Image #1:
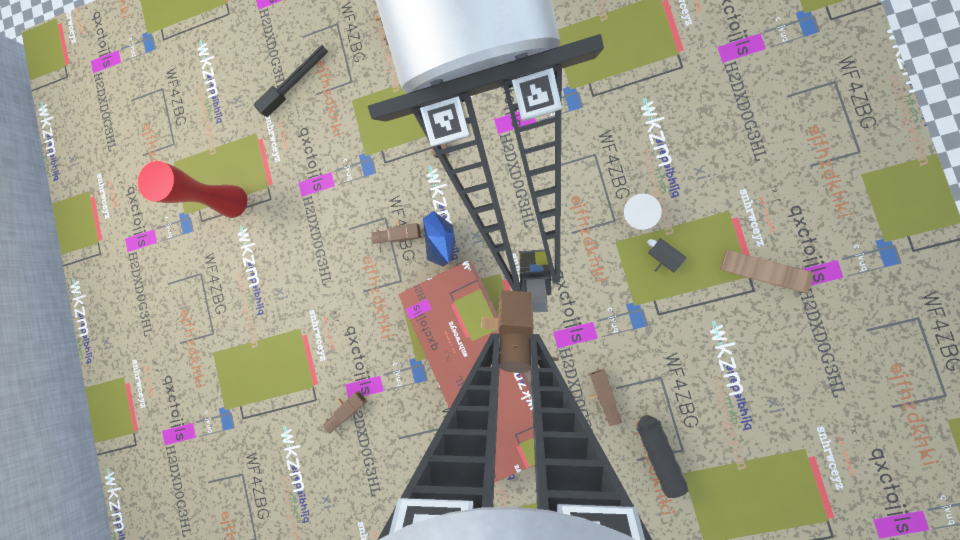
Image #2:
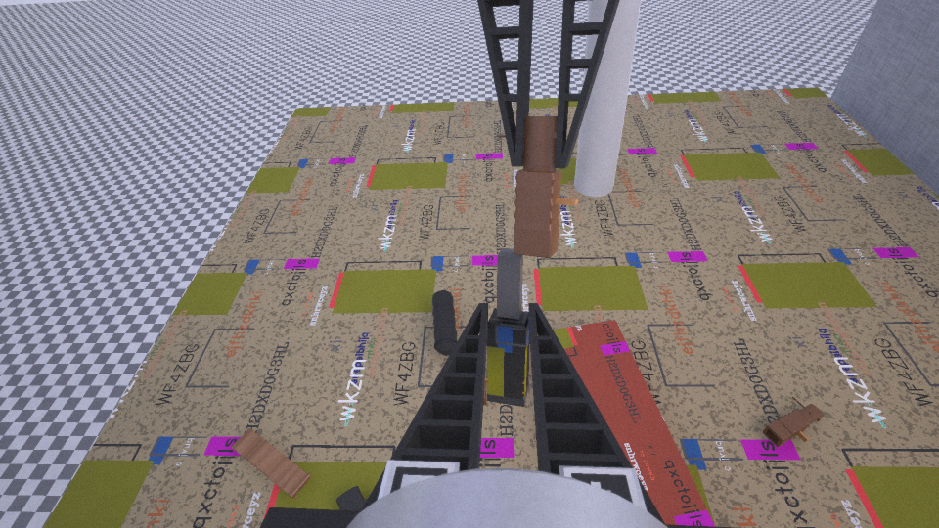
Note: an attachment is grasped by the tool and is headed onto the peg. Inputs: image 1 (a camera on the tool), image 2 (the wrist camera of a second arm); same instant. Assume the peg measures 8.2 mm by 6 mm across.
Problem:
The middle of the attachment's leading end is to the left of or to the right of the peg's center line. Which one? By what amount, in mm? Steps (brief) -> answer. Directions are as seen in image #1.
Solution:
Leading end at (514, 302), peg at (537, 306)
Gap along the axis ≈ 1.3 mm
Pushed straight on, it lands at (514, 301)
Its miss has a component of 22.5 px to the left
Scale that way ≈ 2.43 px/mm
Offset = 22.5 / 2.43 = 9.3 mm
Answer: Left, 9.3 mm

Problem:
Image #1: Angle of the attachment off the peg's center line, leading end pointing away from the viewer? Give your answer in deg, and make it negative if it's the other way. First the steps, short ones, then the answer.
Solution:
Leading end at (514, 302)
30 mm back along its center line: (514, 342)
If it were straight, that would be at (514, 334)
The difference has a component of 8.0 px away from the viewer
At about 2.54 px/mm, that's 8.0 / 2.54 = 3.1 mm
Its back end leans asin(3.1 / 30) = 6° that way, so its leading end points toward the viewer
Answer: -6

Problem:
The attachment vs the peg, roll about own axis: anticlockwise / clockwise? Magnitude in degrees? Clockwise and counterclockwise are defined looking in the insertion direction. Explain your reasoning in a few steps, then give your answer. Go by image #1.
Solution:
Across its leading end, its midline runs from (499, 301) to (530, 303)
Matched to the peg, that would run from (499, 303) to (530, 301)
So it's rolled about 8° clockwise
Answer: Clockwise, 8 degrees

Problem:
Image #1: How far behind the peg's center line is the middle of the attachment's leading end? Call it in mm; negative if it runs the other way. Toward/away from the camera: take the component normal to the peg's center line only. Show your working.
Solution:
Image #1: leading end at (514, 302), peg at (537, 306)
Image #2: leading end at (535, 252), peg at (510, 250)
Let g be the gap along the axis, d the offset away from image #1's camera, and s the offset to the right in image #1
s ≈ -9.3 mm
In image #1 it looks -2.5 mm out along the axis: 0.39 g + 0.92 d + 0.05 s = -2.5
In image #2 it looks -0.5 mm out along the axis: 0.93 g + 0.36 d + 0.07 s = -0.5
Solving: g = 1.2 mm, d = -2.7 mm
Answer: -2.7

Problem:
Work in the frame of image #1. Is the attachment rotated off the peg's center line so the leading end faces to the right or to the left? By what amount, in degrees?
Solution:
0 degrees

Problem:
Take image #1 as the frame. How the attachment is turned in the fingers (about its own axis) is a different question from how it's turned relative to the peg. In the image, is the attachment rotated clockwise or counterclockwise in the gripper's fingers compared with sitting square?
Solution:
clockwise
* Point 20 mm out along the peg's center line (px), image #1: (539, 327)
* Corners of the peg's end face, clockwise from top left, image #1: (530, 302), (544, 302), (545, 310), (530, 311)
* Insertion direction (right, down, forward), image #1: [0.08, -0.31, 0.95]
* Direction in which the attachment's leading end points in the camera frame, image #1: [0.07, -0.40, 0.91]
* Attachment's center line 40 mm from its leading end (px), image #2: (541, 131)
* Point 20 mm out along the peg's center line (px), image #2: (511, 195)
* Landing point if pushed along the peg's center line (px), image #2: (535, 255)
